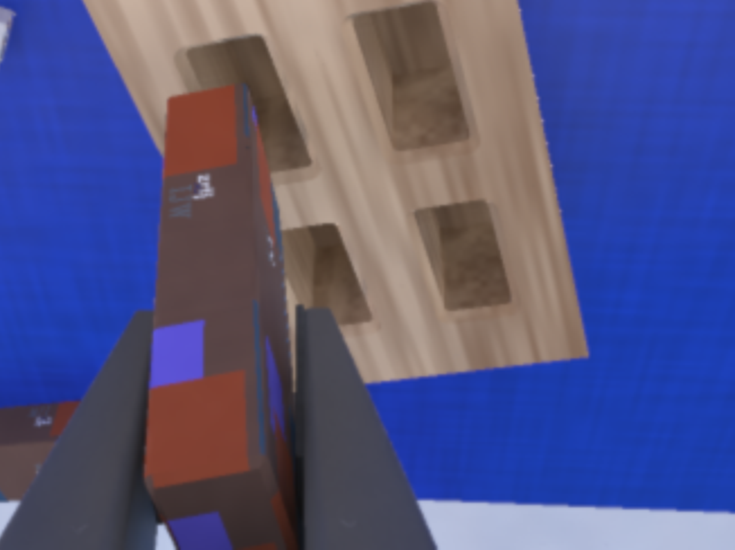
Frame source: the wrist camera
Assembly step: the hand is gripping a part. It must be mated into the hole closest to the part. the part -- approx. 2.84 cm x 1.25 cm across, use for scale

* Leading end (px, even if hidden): (225, 155)
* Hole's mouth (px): (250, 116)
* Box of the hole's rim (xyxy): [181, 40, 313, 184]
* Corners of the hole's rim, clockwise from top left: (181, 55), (261, 40), (313, 172), (240, 184)
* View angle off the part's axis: 41°
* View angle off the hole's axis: 42°
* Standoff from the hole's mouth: 6 mm
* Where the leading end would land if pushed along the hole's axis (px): (231, 128)
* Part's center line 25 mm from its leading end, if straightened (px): (201, 281)

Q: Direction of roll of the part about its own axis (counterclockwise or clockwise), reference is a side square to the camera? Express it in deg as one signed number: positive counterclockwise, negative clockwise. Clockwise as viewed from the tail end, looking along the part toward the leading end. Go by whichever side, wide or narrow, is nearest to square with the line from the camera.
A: +11

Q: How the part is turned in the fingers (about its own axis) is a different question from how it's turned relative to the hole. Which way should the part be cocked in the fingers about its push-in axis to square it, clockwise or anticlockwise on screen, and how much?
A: clockwise, 9°

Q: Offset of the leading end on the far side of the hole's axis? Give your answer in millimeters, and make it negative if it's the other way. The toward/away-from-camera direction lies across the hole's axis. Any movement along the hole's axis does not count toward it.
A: +3

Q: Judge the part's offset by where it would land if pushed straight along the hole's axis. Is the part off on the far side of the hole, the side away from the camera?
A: Yes

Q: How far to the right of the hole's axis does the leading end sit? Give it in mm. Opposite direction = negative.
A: -3

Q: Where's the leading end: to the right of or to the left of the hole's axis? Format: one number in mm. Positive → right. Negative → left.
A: -3

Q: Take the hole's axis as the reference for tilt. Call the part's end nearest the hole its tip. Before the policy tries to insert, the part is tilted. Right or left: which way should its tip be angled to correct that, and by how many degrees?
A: Right, 8 degrees

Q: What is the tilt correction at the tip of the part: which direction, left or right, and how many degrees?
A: Right, 8°

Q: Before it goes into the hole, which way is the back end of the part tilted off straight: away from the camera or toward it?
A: The back end is tilted 4° toward the camera.

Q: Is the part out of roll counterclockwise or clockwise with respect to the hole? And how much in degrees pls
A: Clockwise, 7°

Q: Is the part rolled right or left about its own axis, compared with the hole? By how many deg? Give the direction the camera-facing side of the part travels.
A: Right, 7°
